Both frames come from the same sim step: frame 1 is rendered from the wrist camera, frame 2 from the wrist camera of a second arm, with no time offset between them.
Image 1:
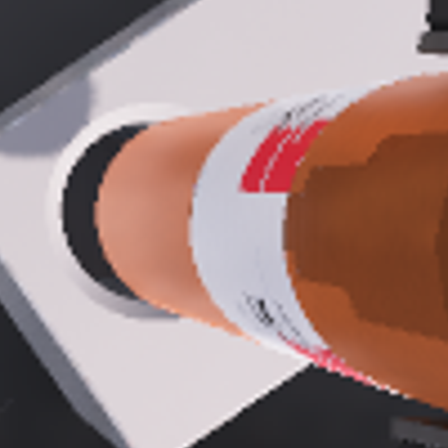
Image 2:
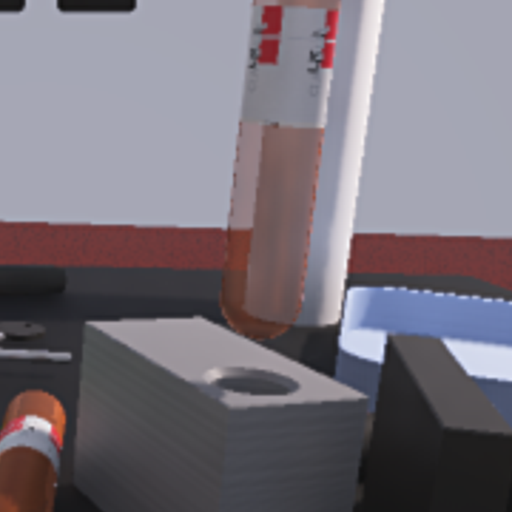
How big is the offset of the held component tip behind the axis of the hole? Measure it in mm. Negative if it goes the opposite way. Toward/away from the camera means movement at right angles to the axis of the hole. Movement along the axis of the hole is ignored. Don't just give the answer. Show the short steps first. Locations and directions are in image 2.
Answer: Tip at [256, 337], hole at [251, 381]
Gap along the axis ≈ 11.7 mm
Pushed straight in, it lands at [251, 381]
Its miss has a component of 0.0 px toward the viewer
Scale that way ≈ 1.06 px/mm
Offset = 0.0 / 1.06 = 0.0 mm
Answer: 0.0

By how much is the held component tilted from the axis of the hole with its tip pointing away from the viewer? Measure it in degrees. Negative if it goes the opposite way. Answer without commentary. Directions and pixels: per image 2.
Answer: 0

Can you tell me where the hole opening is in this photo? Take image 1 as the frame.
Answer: [155, 211]

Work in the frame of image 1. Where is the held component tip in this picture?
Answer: [177, 213]

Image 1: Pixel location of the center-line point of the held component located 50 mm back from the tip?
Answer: [309, 225]

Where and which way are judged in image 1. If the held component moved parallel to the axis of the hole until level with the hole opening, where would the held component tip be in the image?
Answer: [155, 211]
